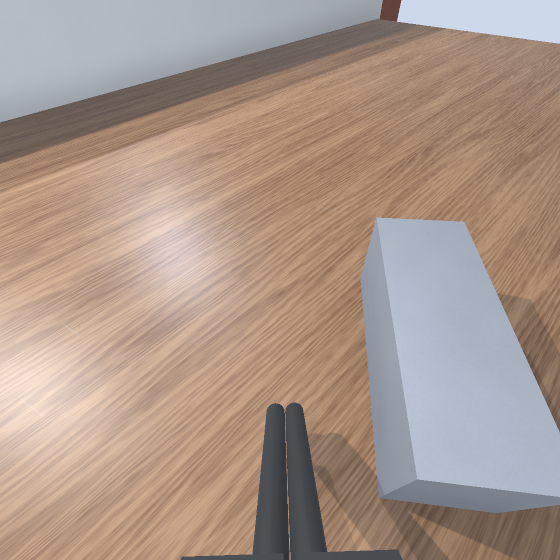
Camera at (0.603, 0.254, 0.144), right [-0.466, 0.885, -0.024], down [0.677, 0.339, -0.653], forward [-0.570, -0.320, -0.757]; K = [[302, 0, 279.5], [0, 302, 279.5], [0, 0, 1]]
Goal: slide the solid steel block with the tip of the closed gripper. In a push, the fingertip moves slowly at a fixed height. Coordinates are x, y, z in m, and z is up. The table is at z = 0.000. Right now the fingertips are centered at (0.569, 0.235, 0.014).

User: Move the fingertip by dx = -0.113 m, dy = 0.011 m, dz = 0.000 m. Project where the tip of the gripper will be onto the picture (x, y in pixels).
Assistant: (385, 252)

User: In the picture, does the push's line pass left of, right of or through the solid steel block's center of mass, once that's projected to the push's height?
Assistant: Left of it

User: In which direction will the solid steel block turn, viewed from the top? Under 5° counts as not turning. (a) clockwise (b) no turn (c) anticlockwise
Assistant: a
